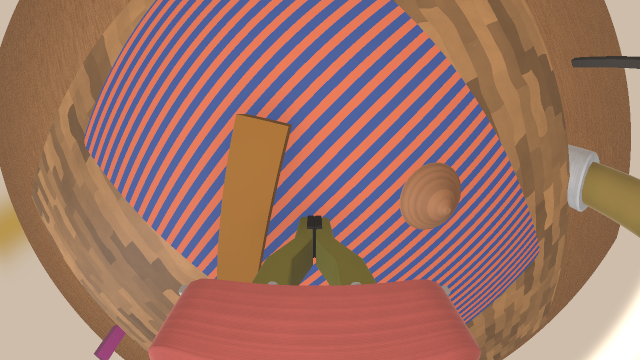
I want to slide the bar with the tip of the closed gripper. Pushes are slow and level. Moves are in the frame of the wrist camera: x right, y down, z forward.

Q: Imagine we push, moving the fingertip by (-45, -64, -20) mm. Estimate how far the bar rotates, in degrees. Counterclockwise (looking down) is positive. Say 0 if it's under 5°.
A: 25

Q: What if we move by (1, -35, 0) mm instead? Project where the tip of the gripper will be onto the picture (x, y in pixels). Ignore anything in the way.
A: (315, 183)
